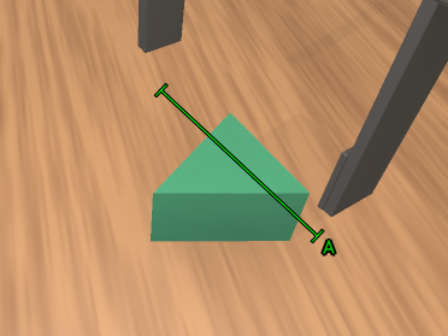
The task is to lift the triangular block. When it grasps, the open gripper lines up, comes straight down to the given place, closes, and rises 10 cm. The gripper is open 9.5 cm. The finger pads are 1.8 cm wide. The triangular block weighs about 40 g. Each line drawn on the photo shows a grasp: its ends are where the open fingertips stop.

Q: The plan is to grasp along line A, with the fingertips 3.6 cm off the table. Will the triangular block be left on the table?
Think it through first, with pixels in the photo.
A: Open fingertips: (161, 90) and (317, 236)
Way in: clear.
Between the pads: nothing. They close 0.5 cm short of it.
Answer: Yes
